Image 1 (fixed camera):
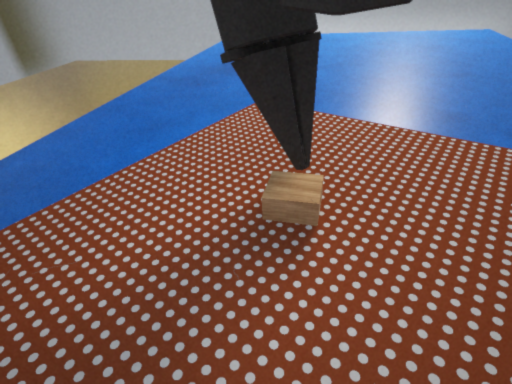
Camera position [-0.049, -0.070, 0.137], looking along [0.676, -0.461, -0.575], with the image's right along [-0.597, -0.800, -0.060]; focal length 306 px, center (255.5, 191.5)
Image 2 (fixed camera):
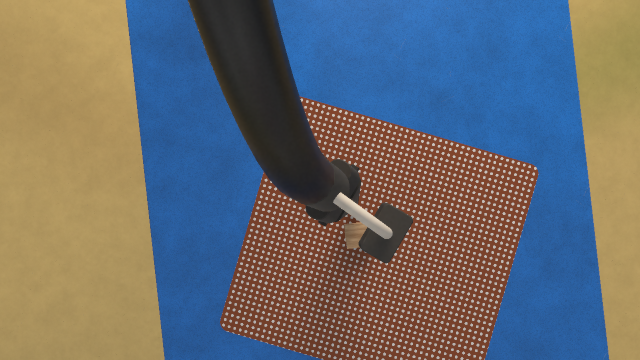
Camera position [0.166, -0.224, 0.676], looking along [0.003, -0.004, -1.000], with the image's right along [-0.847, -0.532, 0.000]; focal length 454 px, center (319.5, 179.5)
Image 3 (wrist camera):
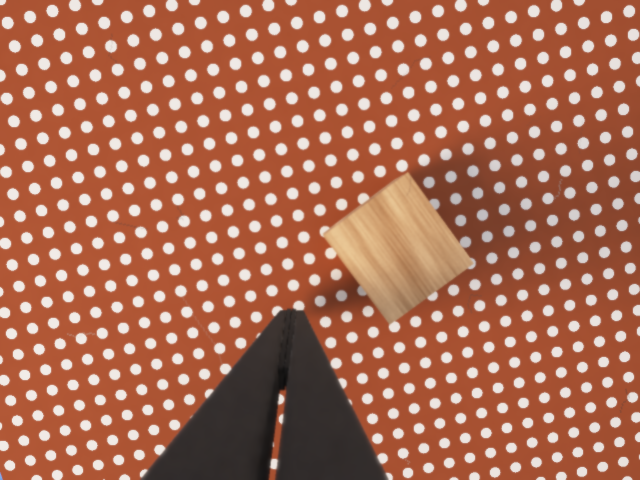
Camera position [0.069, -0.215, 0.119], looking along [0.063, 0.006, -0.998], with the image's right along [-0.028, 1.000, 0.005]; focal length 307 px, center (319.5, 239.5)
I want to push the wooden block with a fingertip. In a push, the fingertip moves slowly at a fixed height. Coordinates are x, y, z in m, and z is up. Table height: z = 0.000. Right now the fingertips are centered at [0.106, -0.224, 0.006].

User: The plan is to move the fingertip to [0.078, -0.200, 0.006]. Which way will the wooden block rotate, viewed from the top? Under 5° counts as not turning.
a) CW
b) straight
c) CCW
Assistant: a
